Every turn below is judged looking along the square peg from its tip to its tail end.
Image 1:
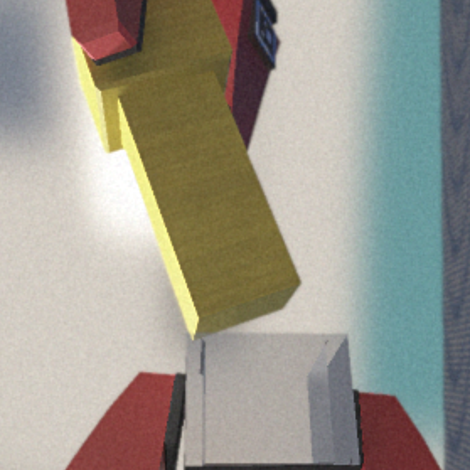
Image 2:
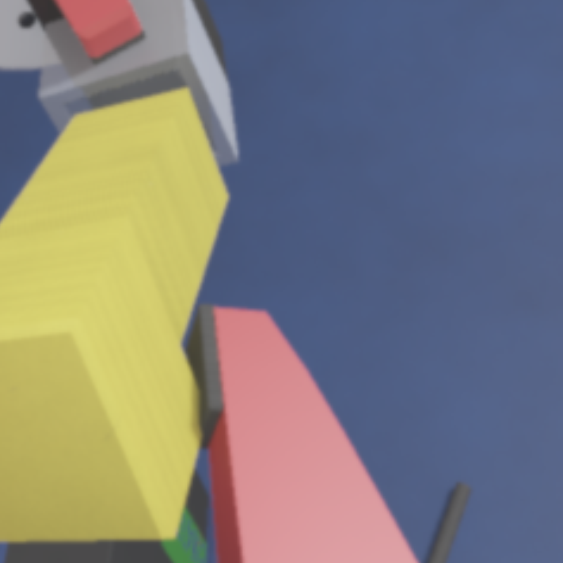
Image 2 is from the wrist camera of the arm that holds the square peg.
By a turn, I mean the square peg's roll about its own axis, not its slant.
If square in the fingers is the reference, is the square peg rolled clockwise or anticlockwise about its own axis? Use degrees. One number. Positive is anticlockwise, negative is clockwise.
-28
